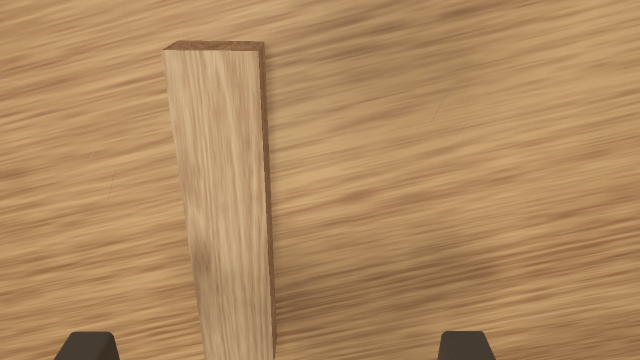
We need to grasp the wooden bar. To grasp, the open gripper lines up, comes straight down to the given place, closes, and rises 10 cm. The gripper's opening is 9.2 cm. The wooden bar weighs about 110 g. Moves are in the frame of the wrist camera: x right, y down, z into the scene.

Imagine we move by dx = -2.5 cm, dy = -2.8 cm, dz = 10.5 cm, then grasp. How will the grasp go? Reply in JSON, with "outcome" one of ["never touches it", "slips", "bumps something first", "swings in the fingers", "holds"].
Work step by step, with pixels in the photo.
Open fingertips: [160, 219] and [337, 219]
Their height above the table: 1.1 cm
Way in: clear.
The fingers overlap it by 1.3 cm from their tips.
Width at the pads: 3.9 cm
Once gripped, the pads press on it head-on.
Weight: about 110 g
Center of mass: [231, 225], 0.3 cm horizontally from the middle of where it's gripped
The pads can hold that.
Answer: {"outcome": "holds"}
